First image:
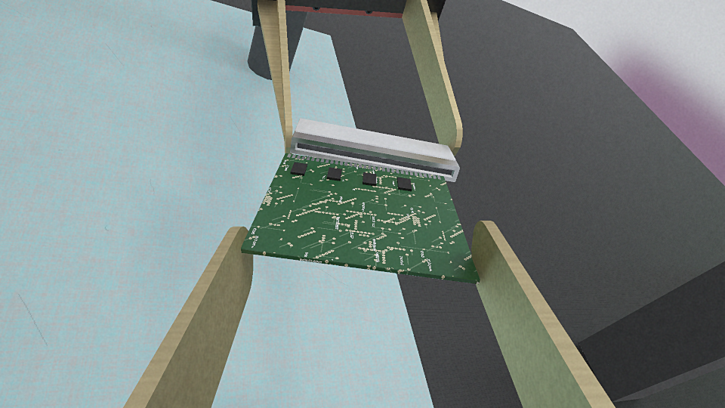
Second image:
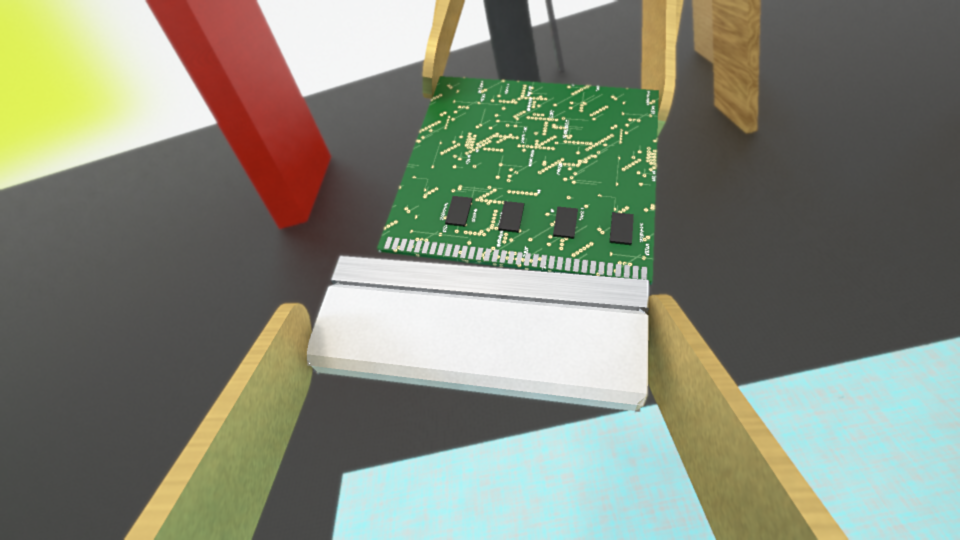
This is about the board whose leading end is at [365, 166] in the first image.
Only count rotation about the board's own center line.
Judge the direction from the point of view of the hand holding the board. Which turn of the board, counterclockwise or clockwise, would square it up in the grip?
Counterclockwise

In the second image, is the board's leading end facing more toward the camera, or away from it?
Toward
